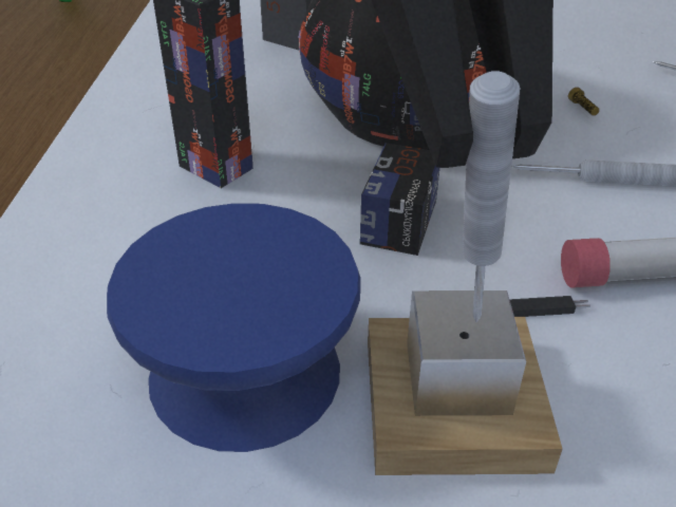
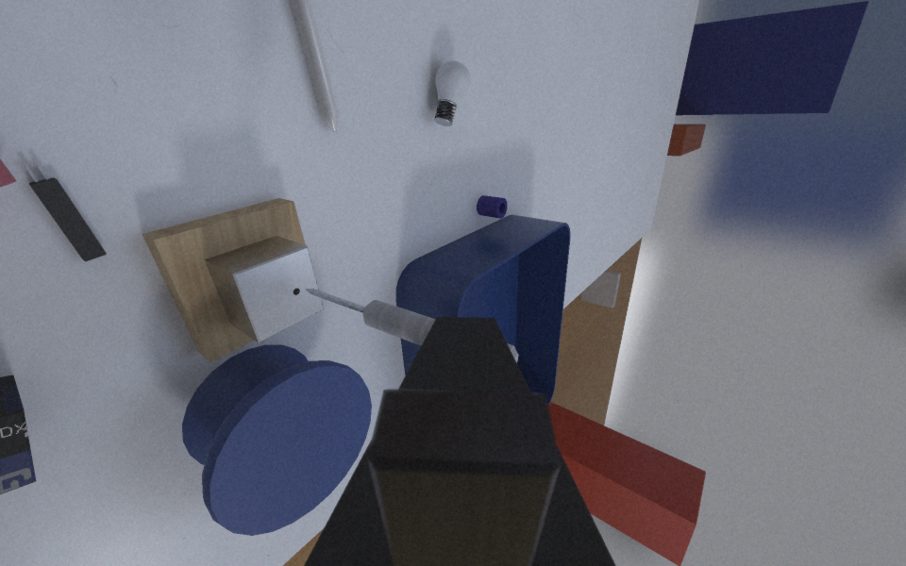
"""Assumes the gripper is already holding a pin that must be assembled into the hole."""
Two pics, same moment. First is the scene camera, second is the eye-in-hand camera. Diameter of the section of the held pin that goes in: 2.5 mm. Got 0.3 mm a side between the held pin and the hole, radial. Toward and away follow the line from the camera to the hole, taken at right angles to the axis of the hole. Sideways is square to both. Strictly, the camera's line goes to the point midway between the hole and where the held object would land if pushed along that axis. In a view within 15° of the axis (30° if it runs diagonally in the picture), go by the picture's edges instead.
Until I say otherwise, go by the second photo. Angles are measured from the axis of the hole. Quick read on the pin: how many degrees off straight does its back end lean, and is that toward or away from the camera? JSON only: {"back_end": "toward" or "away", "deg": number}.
{"back_end": "away", "deg": 12}

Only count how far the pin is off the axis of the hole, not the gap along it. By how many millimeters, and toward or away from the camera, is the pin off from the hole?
1 mm toward the camera.

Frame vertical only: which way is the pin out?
Toward the top

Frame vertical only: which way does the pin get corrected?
Toward the bottom
